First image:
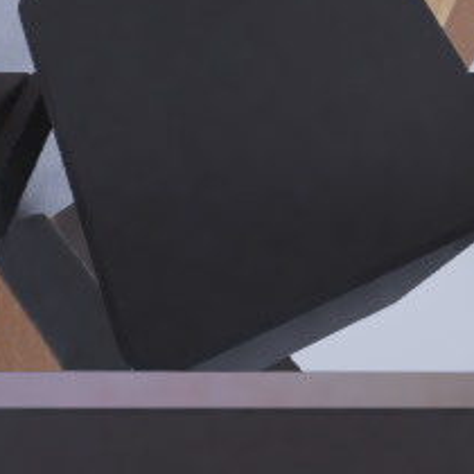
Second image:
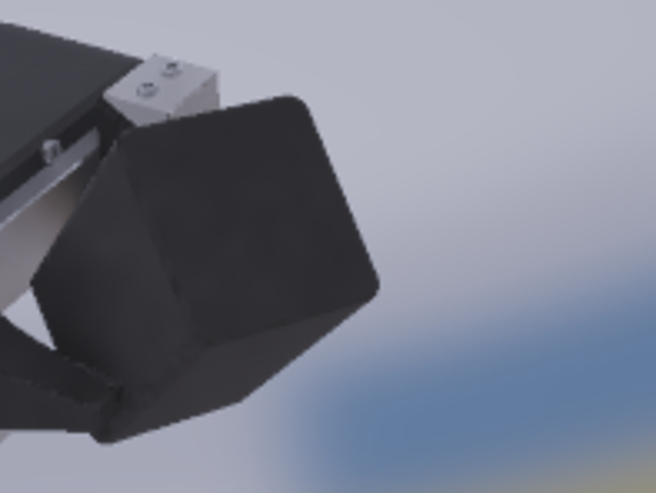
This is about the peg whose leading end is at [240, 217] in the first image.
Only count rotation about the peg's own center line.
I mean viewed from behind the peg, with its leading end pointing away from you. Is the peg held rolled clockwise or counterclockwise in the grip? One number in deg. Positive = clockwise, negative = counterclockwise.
-24

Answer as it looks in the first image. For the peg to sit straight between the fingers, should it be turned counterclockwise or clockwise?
clockwise

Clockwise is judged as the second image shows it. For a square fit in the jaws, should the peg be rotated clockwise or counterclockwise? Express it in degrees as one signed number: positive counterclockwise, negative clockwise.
24

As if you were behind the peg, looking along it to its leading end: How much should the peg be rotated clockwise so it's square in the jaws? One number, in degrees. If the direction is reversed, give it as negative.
24
